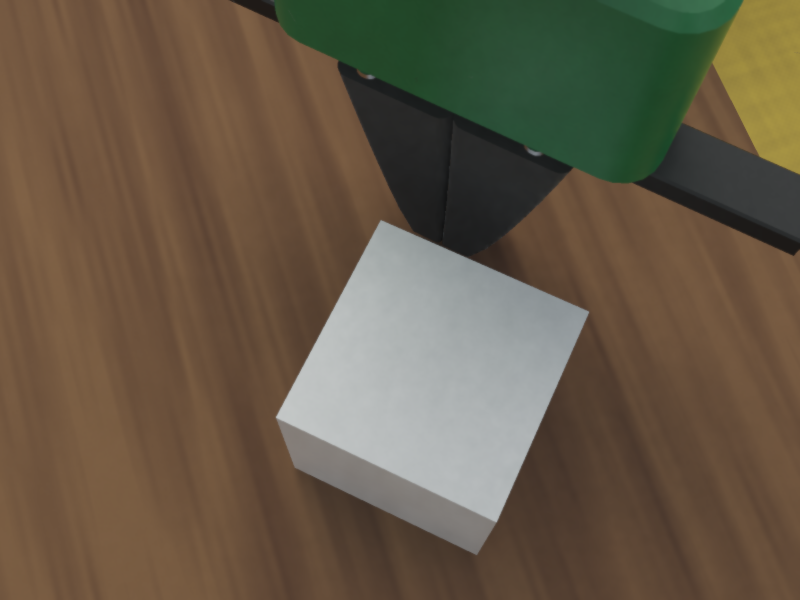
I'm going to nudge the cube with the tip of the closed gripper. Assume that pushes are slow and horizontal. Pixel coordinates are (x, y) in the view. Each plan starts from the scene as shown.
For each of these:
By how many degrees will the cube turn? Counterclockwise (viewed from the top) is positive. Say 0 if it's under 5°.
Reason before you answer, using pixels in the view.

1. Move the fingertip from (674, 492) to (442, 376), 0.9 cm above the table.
Center of mass: (431, 395)
Looking along the push, its line passes 0.9 cm right of the center of mass.
Pushing on the right turns it counterclockwise.
Answer: 17

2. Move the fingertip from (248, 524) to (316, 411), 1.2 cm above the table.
Center of mass: (431, 395)
Looking along the push, its line passes 2.1 cm left of the center of mass.
Pushing on the left turns it clockwise.
Answer: -14

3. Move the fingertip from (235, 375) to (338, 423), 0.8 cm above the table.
Center of mass: (431, 395)
Looking along the push, its line passes 1.1 cm right of the center of mass.
Pushing on the right turns it counterclockwise.
Answer: 14
